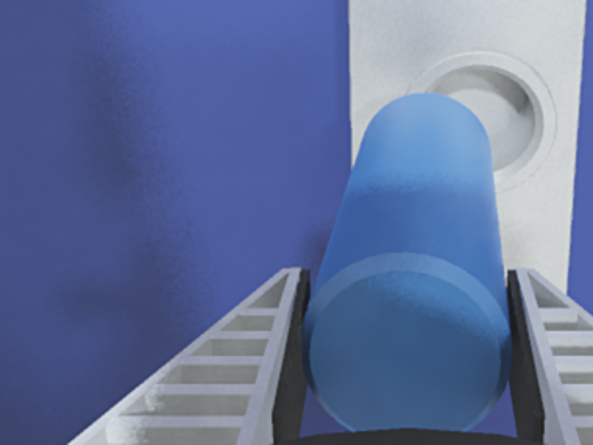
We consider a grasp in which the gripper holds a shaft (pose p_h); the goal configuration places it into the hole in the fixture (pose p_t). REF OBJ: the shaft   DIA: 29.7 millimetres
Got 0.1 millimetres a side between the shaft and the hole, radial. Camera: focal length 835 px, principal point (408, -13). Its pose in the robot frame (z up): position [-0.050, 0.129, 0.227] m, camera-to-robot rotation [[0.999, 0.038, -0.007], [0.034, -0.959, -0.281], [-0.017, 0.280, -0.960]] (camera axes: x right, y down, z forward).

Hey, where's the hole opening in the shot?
(478, 126)

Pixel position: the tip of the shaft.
(425, 153)

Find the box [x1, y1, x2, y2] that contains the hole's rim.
[421, 72, 536, 177]

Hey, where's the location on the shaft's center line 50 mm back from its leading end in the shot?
(414, 261)

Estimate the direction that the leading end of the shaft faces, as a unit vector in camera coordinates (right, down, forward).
[0.06, -0.17, 0.98]

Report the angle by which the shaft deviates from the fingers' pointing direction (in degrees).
7.2 degrees

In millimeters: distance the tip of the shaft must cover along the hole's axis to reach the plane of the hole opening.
25.6 mm

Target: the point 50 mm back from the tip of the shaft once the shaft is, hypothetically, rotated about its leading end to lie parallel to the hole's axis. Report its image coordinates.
(426, 290)

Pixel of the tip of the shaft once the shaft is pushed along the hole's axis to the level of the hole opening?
(425, 106)

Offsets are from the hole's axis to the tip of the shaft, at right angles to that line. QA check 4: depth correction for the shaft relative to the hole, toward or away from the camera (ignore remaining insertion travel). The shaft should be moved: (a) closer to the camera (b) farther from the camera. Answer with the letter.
b

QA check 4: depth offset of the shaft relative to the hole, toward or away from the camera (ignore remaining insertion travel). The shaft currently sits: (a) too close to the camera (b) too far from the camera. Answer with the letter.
a

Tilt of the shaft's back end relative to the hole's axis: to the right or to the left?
Left

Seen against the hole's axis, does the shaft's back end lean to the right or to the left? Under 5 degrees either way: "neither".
neither

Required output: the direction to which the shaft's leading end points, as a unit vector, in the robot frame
[0.05, -0.11, -0.99]

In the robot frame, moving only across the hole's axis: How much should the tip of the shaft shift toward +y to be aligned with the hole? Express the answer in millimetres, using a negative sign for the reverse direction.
-5.0

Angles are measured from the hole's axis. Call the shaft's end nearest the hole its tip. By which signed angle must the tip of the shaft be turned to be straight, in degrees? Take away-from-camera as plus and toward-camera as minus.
-6.5°

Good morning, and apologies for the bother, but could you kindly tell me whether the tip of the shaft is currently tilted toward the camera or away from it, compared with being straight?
Away

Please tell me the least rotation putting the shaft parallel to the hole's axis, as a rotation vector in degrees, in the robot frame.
[6, 3, 0]

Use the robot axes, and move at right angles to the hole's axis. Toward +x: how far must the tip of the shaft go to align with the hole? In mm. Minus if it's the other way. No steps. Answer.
13.9
